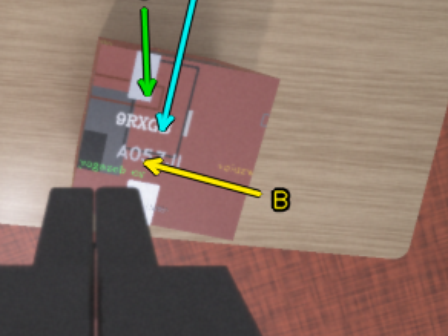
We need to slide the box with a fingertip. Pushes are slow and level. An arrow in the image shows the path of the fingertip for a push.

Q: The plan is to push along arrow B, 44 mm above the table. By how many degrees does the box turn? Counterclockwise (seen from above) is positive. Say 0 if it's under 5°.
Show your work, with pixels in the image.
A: The push goes from (259, 194) to (146, 163).
In the image, it goes mostly left.
The center of mass is at (155, 122).
The push's line passes below the center of mass.
Pushing left, below the center of mass, turns it clockwise.
Answer: -43
